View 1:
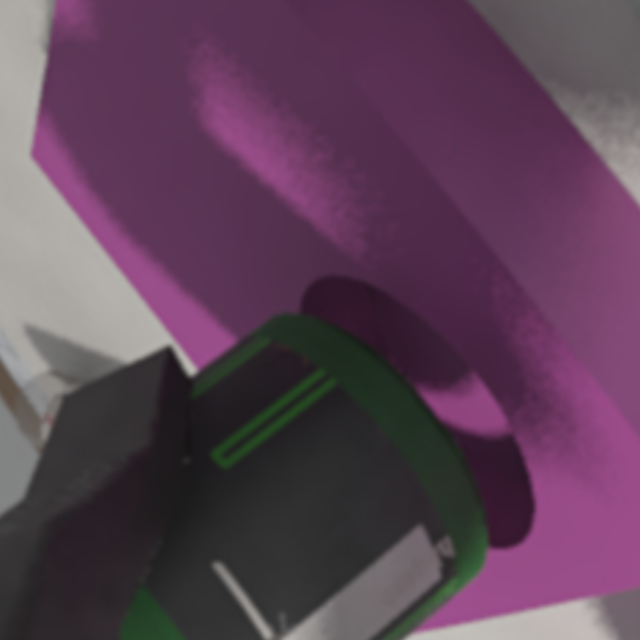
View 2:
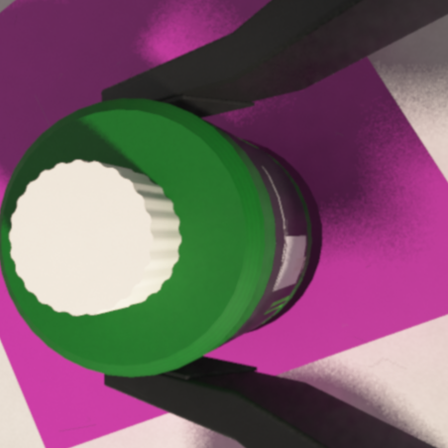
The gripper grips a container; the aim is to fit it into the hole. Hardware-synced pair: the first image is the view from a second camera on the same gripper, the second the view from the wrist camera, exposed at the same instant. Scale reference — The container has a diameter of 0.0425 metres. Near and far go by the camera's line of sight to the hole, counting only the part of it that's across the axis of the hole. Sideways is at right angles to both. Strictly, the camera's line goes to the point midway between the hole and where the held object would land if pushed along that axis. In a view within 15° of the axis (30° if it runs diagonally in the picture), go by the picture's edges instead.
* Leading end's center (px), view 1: (379, 442)
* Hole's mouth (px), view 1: (411, 417)
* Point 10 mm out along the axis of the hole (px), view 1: (355, 462)
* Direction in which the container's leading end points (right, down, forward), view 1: [0.78, -0.55, 0.29]
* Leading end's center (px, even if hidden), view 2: (199, 236)
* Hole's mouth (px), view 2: (208, 236)
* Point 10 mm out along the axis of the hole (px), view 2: (195, 236)
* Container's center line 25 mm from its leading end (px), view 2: (161, 237)
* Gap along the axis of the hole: 6 mm
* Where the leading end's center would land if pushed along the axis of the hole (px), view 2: (206, 236)
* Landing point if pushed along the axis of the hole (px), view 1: (409, 417)
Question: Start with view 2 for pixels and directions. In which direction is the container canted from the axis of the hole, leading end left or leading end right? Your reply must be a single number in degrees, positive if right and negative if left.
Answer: 0
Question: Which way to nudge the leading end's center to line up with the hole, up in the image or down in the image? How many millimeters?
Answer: 0 mm
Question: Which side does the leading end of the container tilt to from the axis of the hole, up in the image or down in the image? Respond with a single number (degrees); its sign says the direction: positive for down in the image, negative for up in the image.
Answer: 0
